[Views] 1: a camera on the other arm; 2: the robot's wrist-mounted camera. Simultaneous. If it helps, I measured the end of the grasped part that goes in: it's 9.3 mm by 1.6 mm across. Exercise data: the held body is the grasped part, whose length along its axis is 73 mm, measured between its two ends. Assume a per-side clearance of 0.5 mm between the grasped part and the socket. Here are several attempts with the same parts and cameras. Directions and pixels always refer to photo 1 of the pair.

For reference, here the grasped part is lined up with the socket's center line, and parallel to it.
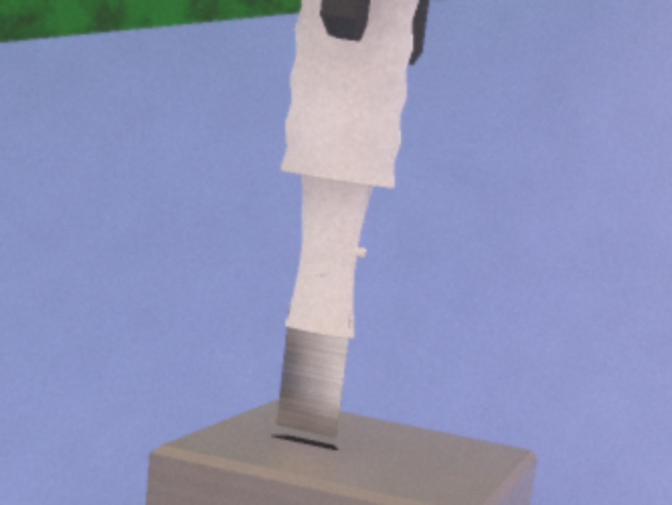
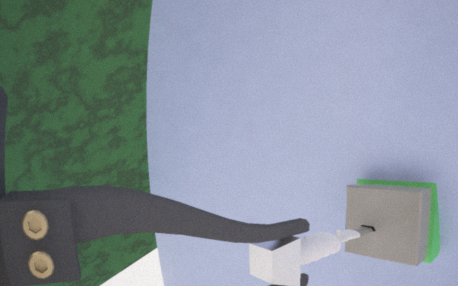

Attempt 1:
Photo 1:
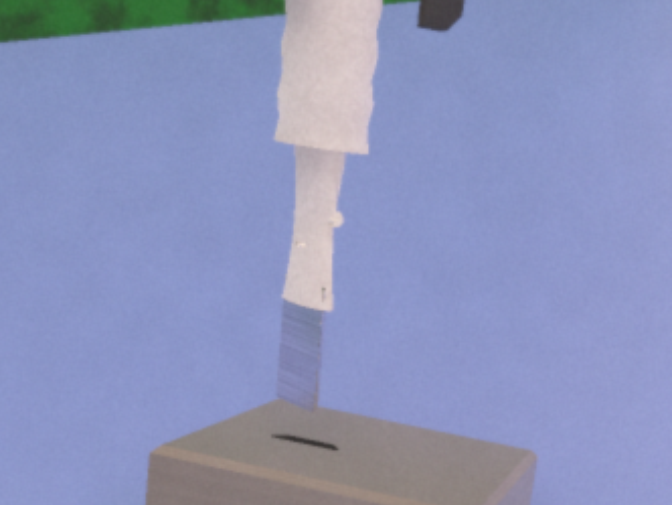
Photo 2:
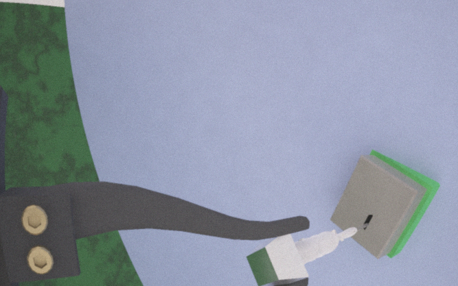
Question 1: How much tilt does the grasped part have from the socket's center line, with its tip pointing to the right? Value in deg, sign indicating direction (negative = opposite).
2

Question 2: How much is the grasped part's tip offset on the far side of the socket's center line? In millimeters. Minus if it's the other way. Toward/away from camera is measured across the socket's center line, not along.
-0.7
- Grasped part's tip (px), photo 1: [298, 404]

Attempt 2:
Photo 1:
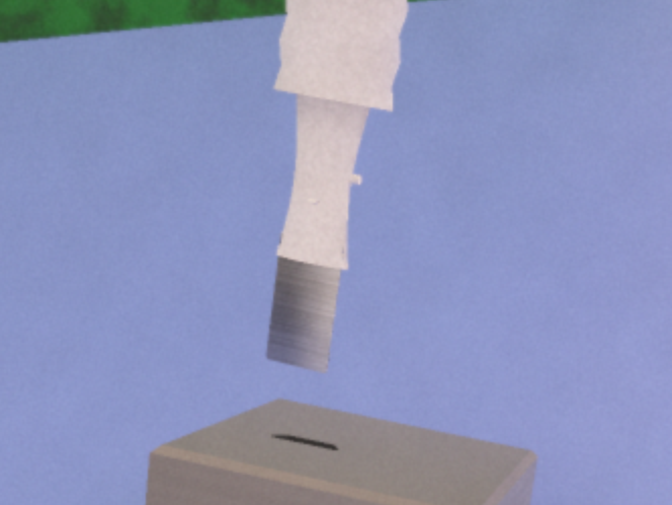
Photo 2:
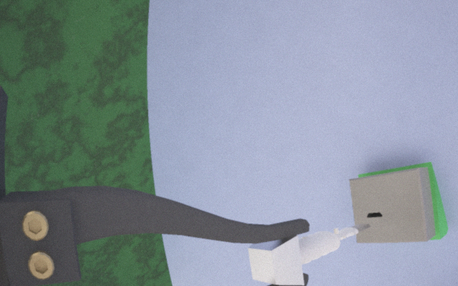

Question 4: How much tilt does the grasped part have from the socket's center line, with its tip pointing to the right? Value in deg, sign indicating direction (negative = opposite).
-1

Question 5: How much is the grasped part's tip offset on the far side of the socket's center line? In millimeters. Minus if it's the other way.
-3.2
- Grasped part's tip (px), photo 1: [298, 365]

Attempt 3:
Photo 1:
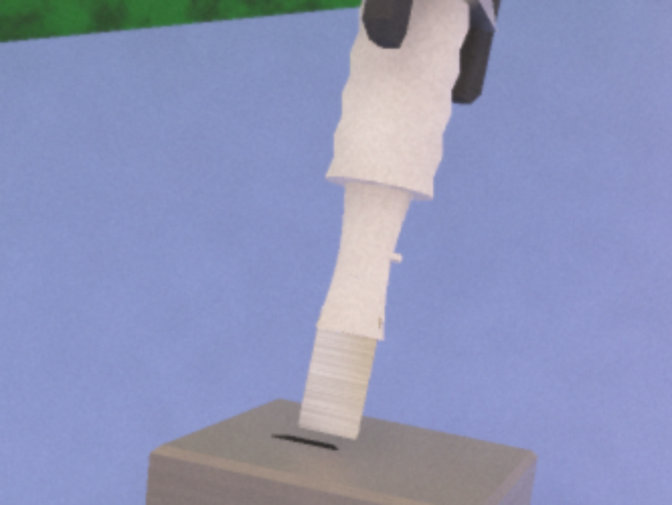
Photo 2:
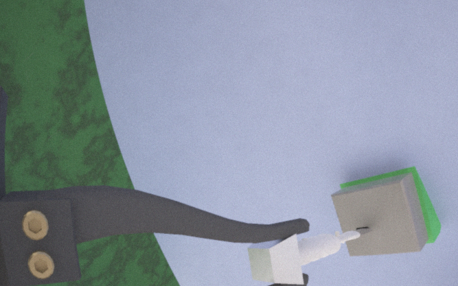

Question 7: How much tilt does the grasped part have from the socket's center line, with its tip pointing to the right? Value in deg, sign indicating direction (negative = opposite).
-5

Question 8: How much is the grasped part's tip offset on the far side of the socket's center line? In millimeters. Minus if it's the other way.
-0.8
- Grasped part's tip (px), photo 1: [328, 433]

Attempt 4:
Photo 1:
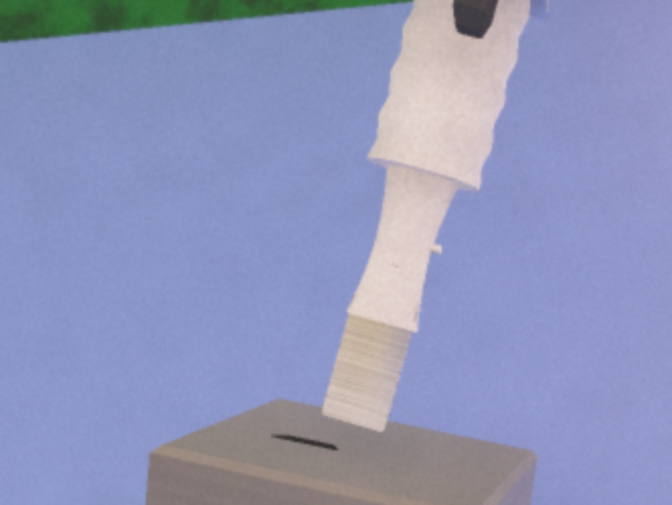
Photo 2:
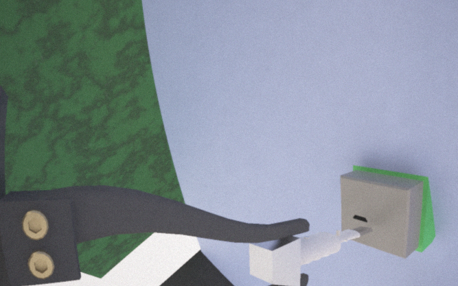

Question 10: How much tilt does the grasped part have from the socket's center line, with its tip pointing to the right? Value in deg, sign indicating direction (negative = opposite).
-9

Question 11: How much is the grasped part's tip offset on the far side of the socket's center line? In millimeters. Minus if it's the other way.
-4.9
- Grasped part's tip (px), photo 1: [353, 423]
